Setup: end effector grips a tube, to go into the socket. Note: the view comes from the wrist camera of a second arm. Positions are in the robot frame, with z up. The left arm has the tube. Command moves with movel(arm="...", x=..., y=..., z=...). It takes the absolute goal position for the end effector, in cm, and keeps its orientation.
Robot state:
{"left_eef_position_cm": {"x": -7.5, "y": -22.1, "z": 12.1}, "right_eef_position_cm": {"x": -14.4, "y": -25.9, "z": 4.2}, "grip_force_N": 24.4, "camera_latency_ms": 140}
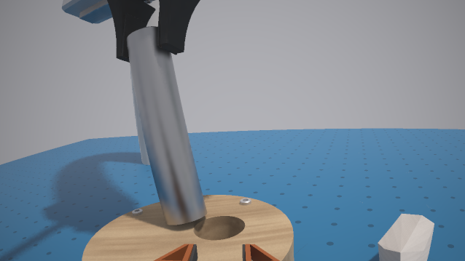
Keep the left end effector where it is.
movel(arm="left", x=-7.5, y=-22.1, z=12.1)
